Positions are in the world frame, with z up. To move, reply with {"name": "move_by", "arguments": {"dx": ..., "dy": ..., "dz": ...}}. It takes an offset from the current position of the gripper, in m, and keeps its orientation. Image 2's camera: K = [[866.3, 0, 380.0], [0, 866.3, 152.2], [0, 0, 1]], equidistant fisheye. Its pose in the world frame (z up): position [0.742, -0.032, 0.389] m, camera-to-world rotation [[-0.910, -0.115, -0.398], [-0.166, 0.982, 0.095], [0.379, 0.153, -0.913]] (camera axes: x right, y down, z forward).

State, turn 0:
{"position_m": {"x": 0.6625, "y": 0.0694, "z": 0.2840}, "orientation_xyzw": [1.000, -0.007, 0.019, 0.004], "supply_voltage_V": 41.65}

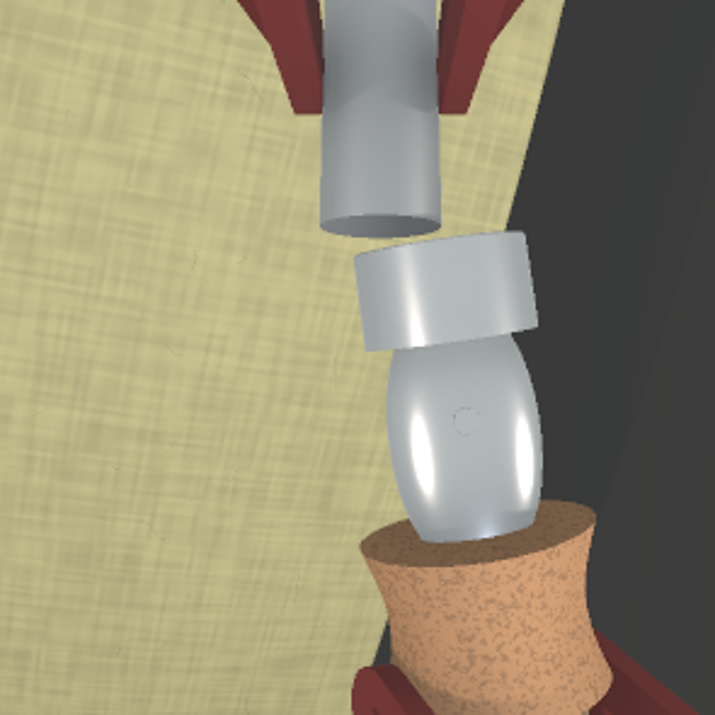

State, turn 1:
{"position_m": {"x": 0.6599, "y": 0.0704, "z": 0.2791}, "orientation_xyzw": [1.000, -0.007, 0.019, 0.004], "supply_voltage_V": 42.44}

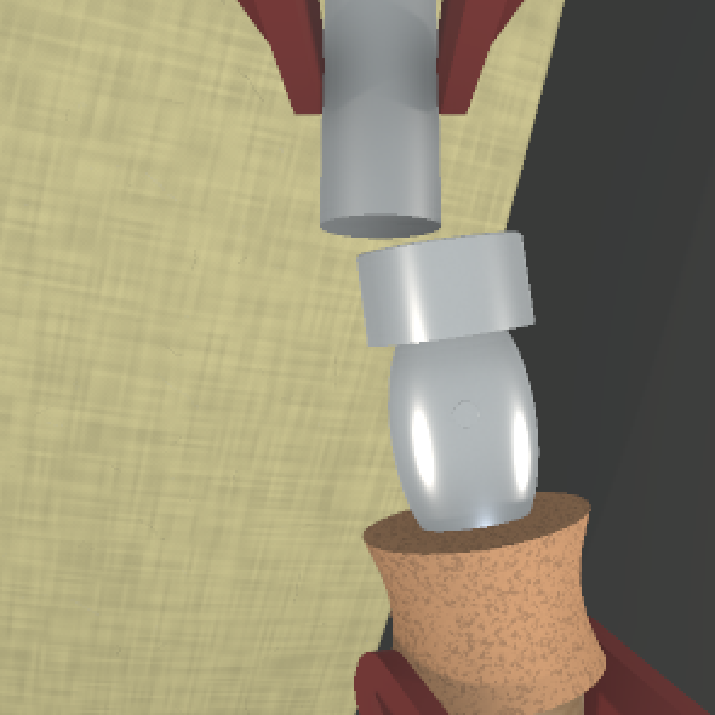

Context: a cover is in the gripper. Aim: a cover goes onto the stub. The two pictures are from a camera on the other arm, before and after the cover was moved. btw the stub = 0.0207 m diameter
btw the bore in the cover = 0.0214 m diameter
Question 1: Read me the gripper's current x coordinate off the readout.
0.6599
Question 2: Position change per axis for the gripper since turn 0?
{"x": -0.0026, "y": 0.0010, "z": -0.0049}
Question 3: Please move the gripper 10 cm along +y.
{"name": "move_by", "arguments": {"dx": 0.0000, "dy": 0.1000, "dz": 0.0000}}
